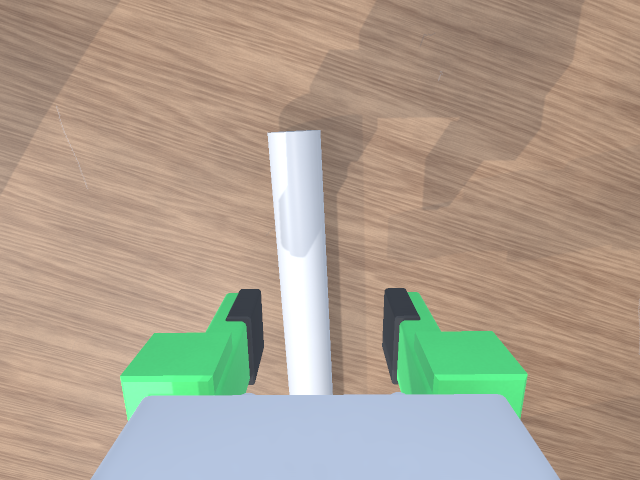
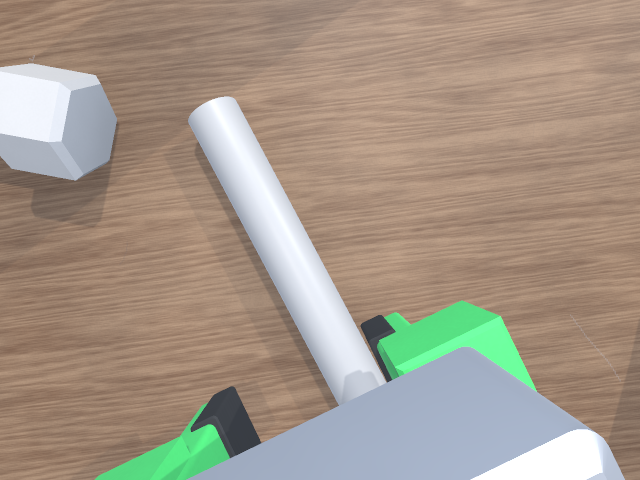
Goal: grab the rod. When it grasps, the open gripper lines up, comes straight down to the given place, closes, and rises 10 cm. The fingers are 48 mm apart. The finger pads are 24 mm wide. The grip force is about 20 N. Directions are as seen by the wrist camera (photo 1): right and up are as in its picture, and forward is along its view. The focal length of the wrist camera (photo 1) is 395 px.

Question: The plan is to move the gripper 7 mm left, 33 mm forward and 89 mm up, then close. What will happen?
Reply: It's held firmly, and lifts cleanly.

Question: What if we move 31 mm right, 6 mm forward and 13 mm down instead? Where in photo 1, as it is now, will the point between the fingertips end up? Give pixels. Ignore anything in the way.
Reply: [396, 348]

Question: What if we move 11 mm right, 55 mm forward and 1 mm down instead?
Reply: [342, 300]

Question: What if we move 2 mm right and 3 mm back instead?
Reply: [327, 320]

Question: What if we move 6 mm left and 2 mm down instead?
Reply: [307, 323]

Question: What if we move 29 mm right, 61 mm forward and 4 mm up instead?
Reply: [374, 289]

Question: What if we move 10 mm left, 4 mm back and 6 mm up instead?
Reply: [298, 305]

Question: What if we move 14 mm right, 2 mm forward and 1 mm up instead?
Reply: [357, 315]
